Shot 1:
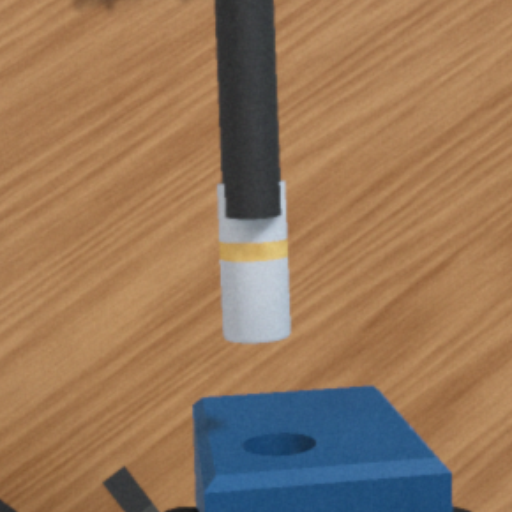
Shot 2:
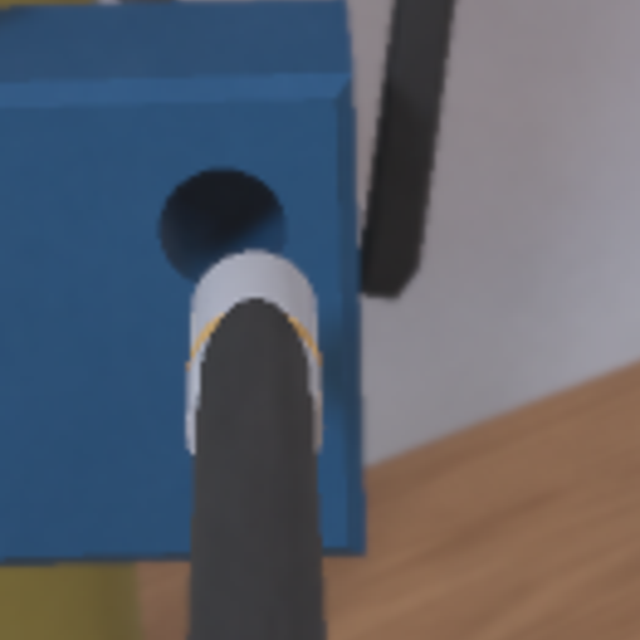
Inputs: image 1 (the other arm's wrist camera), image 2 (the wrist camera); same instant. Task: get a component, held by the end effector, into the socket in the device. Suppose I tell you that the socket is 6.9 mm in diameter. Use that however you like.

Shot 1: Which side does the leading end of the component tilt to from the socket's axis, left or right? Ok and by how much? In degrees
Right, 1 degree
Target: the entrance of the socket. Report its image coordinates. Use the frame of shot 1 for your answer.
[279, 444]
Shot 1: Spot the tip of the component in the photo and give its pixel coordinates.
[257, 336]
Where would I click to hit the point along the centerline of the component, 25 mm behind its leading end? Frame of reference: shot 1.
[246, 66]
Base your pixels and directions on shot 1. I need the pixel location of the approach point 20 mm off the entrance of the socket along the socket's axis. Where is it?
[273, 229]
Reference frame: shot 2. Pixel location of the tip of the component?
[253, 308]
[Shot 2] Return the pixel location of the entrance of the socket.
[222, 229]
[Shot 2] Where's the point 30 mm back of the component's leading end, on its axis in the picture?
[256, 597]
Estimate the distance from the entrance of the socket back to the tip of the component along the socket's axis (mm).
10.1 mm
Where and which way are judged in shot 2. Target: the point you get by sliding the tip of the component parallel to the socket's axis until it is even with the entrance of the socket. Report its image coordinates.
[254, 236]
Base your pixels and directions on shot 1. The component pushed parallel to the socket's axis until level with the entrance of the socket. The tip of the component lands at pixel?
[260, 443]
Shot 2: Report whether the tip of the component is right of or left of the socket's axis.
Right
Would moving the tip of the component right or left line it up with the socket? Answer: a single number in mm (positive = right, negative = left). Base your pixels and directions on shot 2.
-1.8
